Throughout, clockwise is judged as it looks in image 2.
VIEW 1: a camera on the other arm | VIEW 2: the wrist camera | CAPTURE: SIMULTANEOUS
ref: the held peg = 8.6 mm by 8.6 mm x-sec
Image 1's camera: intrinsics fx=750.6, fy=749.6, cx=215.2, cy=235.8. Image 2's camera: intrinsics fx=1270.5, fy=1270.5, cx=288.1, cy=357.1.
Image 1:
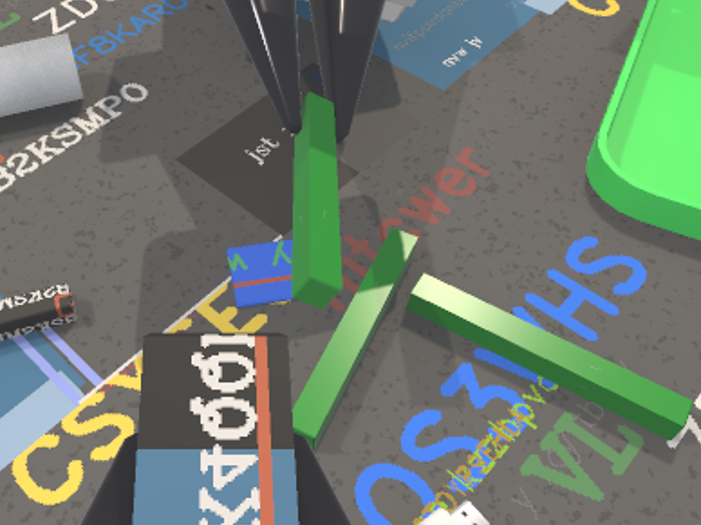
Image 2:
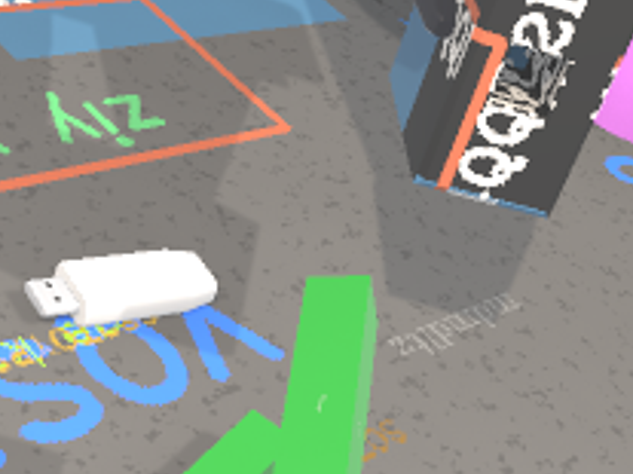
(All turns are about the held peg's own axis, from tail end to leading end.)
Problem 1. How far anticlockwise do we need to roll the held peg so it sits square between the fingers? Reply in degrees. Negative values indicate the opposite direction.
-9
